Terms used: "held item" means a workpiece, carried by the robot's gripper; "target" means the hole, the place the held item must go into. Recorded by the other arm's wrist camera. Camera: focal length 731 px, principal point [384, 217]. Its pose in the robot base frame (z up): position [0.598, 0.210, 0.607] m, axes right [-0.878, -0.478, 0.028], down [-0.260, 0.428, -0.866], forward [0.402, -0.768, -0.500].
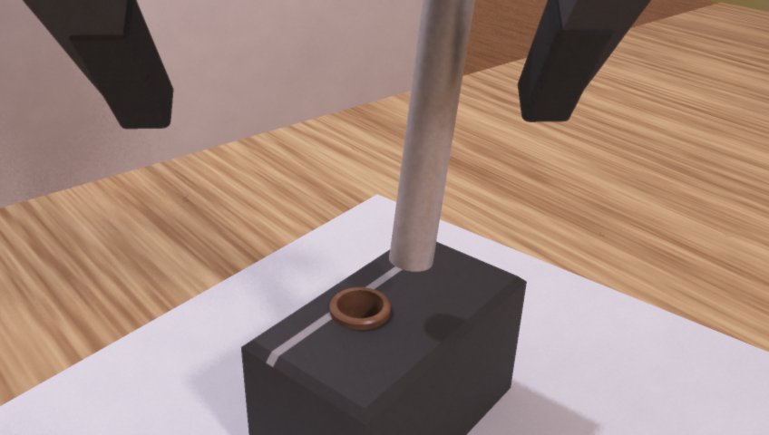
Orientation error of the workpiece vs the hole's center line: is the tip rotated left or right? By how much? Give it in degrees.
4.7° left
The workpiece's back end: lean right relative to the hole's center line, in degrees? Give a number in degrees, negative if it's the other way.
4.7
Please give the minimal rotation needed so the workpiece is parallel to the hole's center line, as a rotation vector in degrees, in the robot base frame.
[-6, 2, 0]
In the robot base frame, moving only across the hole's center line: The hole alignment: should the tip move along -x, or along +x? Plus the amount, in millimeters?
9 mm +x
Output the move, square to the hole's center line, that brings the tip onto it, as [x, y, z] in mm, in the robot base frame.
[8.9, 5.0, 0.0]
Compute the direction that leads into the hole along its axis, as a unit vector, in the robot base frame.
[0.00, 0.00, -1.00]
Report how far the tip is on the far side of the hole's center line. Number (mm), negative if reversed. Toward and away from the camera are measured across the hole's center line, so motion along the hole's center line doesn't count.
0
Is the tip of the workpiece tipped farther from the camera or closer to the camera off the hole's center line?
Closer
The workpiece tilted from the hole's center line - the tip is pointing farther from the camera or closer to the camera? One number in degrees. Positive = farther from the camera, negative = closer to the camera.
-4.8
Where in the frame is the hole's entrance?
[360, 303]
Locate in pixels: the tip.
[410, 260]
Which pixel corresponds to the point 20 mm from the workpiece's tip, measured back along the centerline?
[424, 169]
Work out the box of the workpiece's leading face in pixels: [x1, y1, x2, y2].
[388, 249, 432, 271]
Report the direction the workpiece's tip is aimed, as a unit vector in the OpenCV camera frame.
[-0.11, 0.90, 0.42]
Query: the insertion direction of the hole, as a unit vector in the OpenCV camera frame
[-0.03, 0.87, 0.50]
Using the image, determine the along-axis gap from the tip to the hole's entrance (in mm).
11
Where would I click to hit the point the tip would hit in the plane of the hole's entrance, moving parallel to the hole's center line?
[408, 304]
